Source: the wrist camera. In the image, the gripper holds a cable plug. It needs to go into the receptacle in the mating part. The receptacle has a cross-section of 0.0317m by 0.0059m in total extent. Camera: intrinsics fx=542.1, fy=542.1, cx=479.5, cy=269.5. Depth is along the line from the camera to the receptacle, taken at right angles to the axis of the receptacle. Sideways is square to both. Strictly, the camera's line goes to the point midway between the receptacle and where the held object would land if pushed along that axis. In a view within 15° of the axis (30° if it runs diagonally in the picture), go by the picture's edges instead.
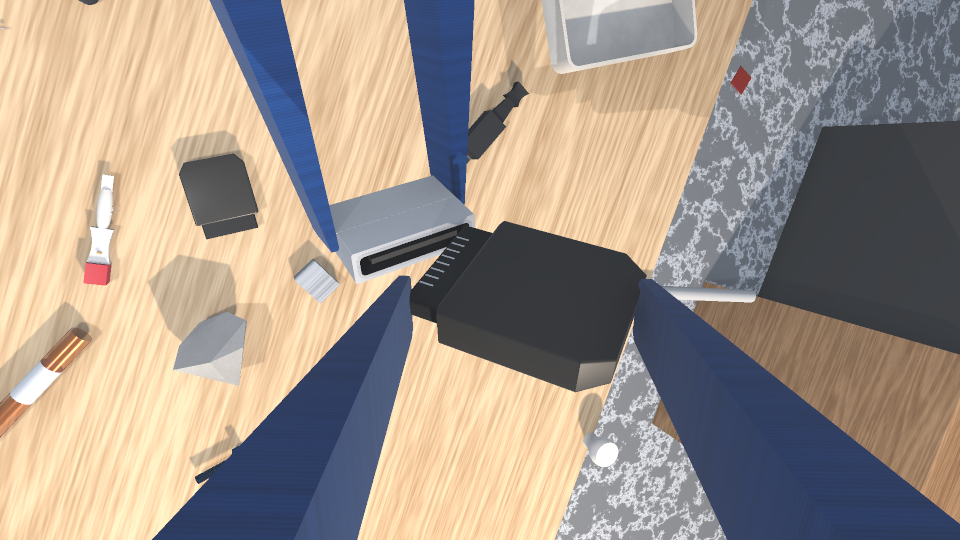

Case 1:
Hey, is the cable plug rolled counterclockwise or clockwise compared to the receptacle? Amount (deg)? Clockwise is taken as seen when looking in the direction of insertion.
1° counterclockwise
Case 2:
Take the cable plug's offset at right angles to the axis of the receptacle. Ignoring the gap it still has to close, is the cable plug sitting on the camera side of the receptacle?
Yes
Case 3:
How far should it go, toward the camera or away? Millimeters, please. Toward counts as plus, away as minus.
-2.0 mm
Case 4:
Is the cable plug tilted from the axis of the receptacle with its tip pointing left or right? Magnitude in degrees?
29° left
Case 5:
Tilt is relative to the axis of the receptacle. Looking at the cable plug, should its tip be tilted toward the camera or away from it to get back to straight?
away
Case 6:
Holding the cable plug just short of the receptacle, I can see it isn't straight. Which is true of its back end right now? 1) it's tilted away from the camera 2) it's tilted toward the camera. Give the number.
1
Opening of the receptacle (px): [417, 248]
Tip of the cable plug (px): [437, 266]
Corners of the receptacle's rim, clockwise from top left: [359, 258], [469, 221], [469, 238], [362, 276]
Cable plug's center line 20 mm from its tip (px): [512, 289]
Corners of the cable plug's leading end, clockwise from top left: [465, 223], [466, 239], [405, 314], [403, 297]
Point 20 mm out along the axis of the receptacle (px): [454, 292]
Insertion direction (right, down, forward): [-0.52, -0.55, 0.65]
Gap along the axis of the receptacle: 11.6 mm
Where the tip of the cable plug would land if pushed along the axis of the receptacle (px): [416, 241]
